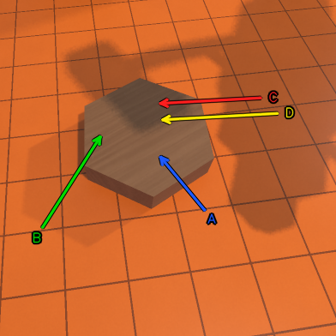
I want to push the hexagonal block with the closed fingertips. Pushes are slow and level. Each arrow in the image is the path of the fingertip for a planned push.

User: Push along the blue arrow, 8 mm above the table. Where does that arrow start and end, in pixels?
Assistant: From (204, 210) to (160, 157)

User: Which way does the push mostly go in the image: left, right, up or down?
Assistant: up

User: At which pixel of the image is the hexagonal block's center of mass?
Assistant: (145, 138)

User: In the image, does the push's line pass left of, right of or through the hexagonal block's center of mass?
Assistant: Through it

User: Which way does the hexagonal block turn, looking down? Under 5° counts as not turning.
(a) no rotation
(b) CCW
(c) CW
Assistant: a
